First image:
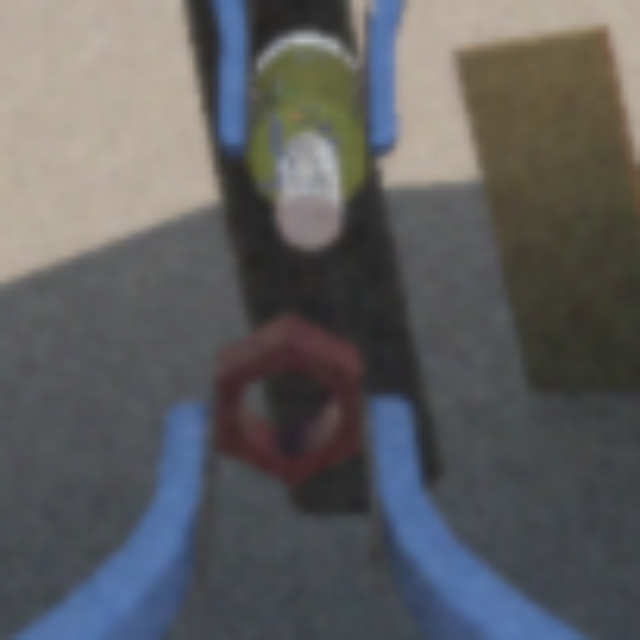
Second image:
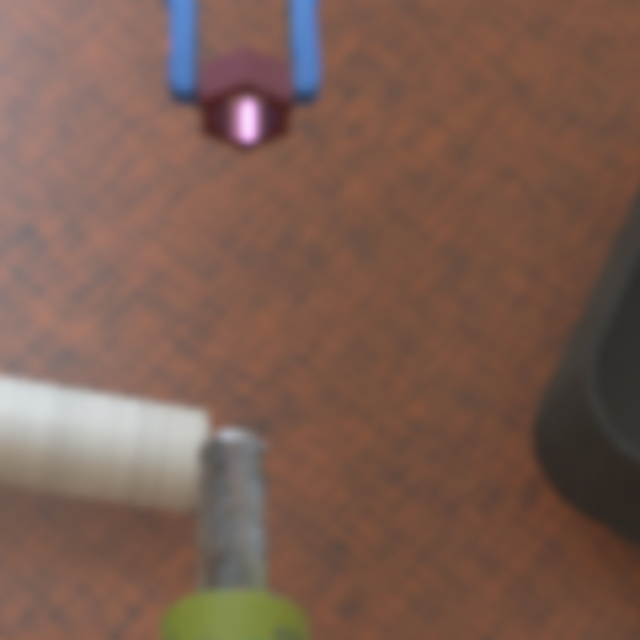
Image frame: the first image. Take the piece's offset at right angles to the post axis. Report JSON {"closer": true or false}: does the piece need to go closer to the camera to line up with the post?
{"closer": false}
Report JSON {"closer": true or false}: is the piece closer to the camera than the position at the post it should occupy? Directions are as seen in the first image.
{"closer": true}
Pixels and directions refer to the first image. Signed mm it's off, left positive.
2.4 mm
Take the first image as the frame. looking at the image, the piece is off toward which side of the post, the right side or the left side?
the left side
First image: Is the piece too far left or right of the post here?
left
